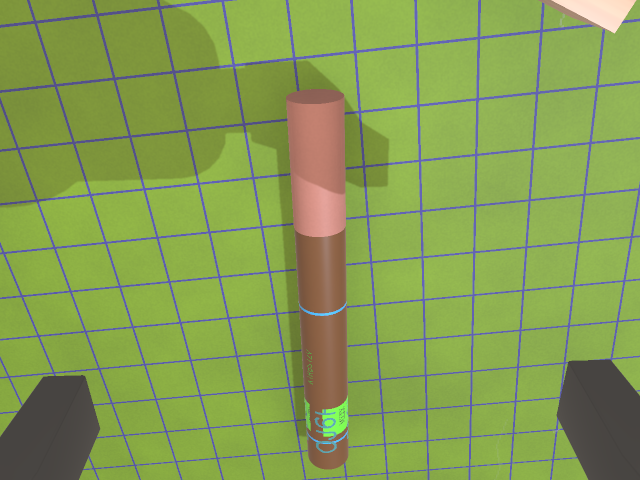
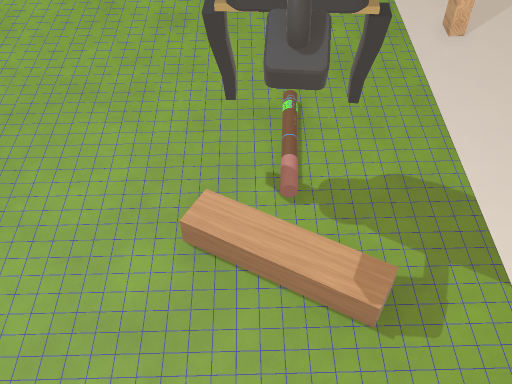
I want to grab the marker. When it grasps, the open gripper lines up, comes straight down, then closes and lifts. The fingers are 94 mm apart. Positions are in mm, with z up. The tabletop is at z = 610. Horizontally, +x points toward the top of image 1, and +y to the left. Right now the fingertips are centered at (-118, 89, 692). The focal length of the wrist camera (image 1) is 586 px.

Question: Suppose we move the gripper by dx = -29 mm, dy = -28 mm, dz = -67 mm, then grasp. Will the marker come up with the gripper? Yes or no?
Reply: No

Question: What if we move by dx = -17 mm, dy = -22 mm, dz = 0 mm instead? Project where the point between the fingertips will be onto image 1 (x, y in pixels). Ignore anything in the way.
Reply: (427, 455)

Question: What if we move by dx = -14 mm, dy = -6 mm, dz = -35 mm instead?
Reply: (347, 344)
